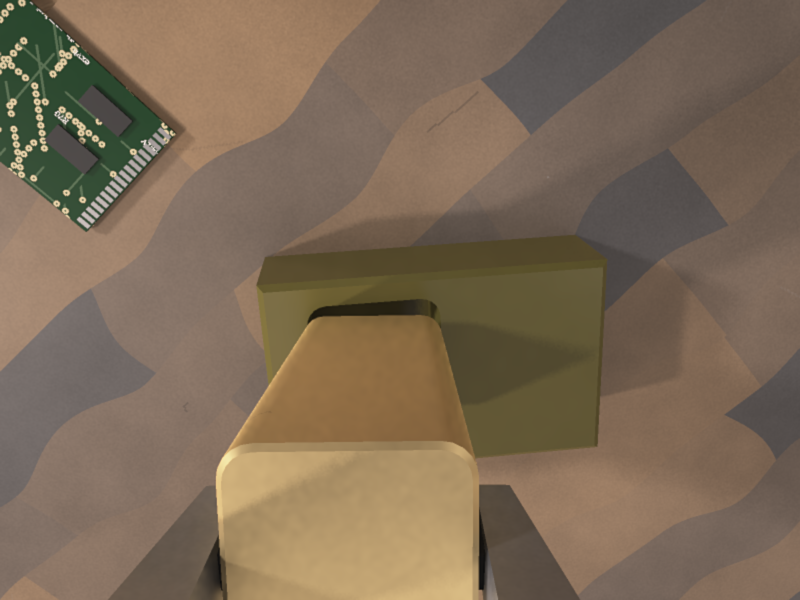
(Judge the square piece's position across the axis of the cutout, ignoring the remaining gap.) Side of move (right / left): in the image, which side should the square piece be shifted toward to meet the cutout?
Right
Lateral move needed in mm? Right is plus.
1.4 mm
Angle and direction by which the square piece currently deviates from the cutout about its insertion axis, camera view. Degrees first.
2° clockwise
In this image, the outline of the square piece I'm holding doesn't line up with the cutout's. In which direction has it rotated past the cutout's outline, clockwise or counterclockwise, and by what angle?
Clockwise, 2°.
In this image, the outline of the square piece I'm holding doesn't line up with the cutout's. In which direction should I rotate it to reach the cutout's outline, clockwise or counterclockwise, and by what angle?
Counterclockwise, 2°.
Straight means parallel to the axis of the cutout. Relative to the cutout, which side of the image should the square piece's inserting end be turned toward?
Left
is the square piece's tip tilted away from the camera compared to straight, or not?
yes
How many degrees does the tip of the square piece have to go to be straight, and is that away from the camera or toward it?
11°, toward the camera
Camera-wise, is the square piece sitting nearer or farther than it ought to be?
farther
